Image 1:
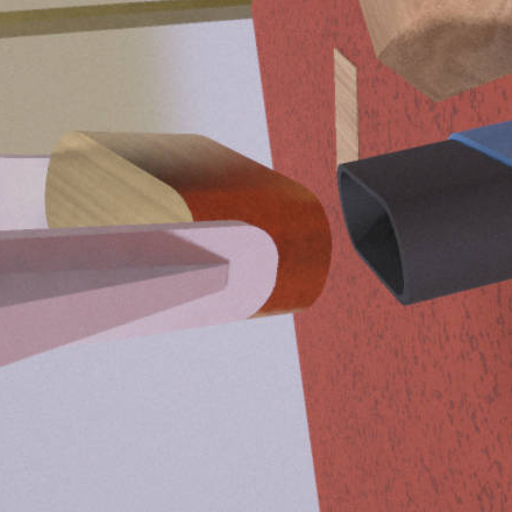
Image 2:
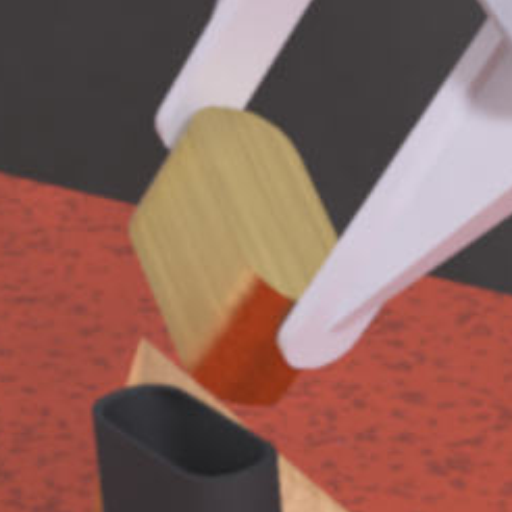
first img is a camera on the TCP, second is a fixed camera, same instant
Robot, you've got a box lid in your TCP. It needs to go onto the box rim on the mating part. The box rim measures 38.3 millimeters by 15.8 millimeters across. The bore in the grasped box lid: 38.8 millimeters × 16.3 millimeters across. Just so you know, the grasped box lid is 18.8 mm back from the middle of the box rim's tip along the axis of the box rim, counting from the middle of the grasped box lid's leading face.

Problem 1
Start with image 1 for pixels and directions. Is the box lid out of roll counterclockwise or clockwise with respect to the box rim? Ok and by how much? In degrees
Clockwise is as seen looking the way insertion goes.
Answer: 9° clockwise
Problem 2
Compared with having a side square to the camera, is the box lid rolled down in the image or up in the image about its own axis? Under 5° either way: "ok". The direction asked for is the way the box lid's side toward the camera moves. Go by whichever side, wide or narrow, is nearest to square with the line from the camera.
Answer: Down
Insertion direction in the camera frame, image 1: [0.96, -0.22, 0.15]
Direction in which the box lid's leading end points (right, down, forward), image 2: [-0.50, 0.66, 0.56]
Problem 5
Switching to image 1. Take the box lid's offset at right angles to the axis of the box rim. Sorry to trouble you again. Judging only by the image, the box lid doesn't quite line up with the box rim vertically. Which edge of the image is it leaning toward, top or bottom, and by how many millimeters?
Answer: Top, 6.1 mm
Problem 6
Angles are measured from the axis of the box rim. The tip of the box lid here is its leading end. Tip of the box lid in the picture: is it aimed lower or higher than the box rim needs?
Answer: lower
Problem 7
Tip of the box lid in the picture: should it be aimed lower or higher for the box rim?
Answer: higher
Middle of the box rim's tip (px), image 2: [183, 431]
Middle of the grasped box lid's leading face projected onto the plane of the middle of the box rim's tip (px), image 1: [361, 190]
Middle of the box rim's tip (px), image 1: [368, 229]
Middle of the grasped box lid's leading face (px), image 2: [207, 305]
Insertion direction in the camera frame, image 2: [0.04, 0.90, 0.44]
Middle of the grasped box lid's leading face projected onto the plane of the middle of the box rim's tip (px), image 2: [216, 418]
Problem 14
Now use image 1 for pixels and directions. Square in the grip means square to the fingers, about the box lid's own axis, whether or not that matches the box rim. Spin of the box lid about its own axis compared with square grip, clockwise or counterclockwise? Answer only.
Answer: Clockwise
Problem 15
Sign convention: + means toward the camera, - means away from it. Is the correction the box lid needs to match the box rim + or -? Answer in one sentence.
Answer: The correction is -.
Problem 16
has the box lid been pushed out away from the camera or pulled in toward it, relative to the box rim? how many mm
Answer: pulled in toward the camera, 1.6 mm
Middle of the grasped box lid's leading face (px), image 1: [241, 217]
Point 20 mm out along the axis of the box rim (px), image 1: [241, 259]
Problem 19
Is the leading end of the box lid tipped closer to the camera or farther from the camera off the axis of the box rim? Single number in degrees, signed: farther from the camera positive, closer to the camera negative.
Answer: +34
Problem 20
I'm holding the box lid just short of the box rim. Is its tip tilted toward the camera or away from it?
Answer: Away from the camera.
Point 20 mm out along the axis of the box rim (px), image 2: [171, 310]
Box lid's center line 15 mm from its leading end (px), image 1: [155, 221]
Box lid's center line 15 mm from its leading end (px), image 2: [252, 235]
